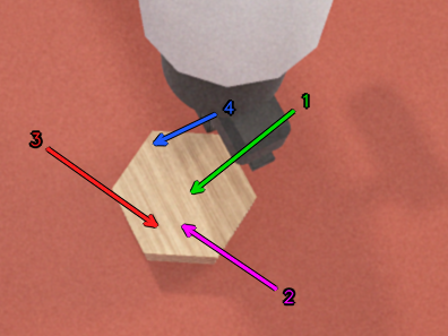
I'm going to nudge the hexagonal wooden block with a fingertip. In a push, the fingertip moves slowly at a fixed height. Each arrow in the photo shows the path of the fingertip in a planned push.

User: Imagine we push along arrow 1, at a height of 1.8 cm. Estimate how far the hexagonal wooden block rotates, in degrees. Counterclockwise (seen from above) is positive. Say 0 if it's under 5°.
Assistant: 0
